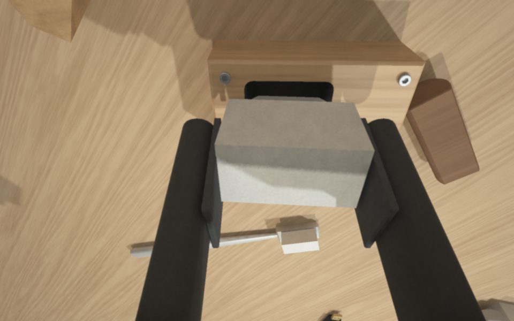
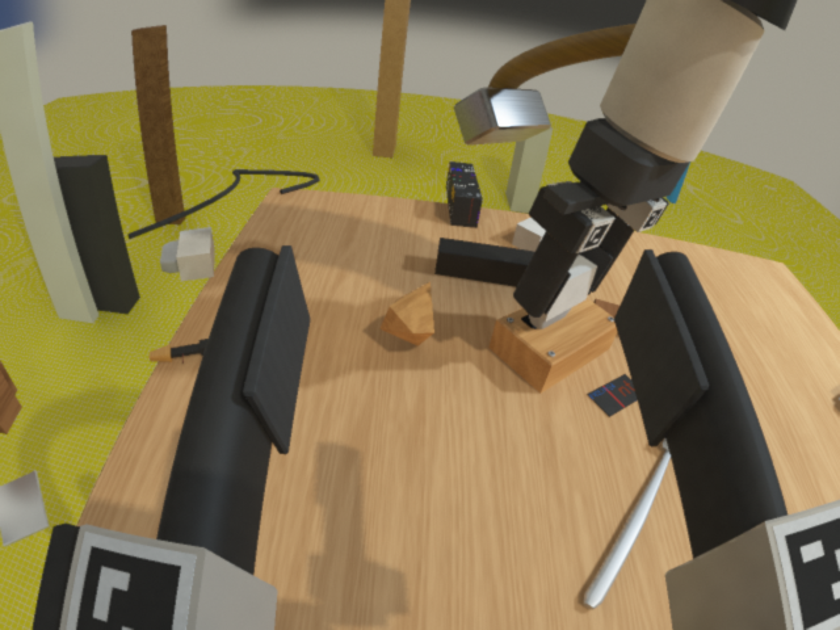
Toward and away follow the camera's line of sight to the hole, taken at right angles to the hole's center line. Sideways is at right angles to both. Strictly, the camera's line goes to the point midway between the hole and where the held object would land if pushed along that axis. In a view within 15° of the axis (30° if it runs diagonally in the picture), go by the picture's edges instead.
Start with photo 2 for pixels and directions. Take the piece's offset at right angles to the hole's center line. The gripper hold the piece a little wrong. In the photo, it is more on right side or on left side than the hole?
Right side
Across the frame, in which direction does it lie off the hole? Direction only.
right
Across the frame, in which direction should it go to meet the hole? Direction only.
left
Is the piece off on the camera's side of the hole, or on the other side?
the camera's side
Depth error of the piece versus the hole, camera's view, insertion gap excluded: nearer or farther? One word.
nearer
